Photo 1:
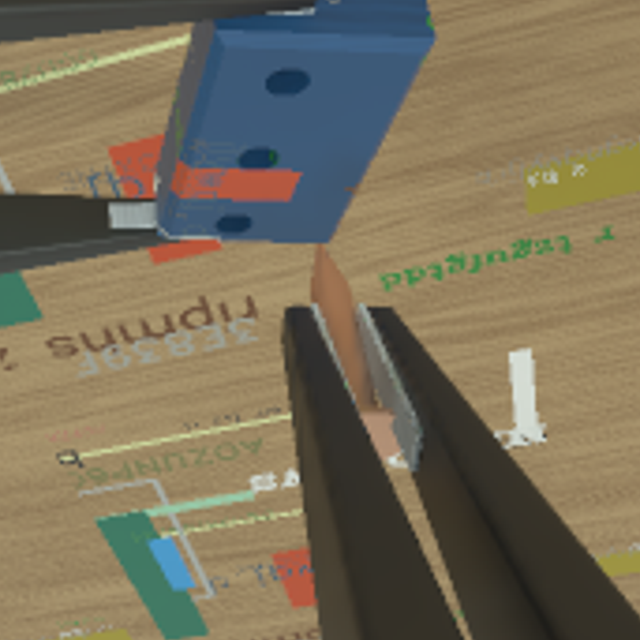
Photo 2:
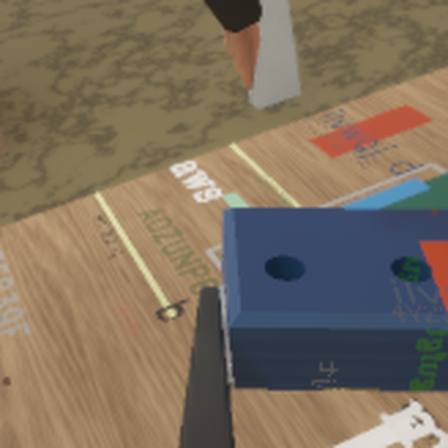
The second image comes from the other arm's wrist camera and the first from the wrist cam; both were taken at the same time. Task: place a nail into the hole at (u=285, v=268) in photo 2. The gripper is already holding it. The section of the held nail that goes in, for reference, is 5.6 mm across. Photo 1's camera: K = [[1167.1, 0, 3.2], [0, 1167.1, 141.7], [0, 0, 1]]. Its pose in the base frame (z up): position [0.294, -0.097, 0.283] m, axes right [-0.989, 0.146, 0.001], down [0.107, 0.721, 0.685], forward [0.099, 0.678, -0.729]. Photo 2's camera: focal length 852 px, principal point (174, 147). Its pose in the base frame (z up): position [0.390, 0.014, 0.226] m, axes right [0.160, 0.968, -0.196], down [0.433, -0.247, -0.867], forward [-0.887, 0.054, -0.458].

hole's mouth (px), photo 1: (287, 82)
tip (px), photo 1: (319, 244)
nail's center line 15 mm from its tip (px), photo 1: (338, 328)
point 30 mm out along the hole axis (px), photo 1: (312, 235)
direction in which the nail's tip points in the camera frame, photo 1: [0.02, -0.70, 0.71]
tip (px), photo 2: (249, 89)
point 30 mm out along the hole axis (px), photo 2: (296, 120)
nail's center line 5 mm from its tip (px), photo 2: (245, 60)
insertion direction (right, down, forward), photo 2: [0.00, 0.88, 0.48]
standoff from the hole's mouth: 36.4 mm
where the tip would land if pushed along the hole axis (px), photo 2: (241, 273)
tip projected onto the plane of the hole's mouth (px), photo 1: (288, 51)
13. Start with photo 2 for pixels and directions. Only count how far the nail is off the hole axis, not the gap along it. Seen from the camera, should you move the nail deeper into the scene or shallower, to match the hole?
Deeper
